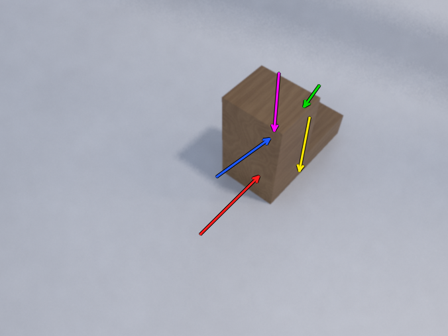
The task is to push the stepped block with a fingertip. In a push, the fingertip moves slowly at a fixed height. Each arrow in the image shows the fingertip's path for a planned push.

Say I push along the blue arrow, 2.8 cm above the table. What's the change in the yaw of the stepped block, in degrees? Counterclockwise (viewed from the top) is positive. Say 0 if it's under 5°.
0
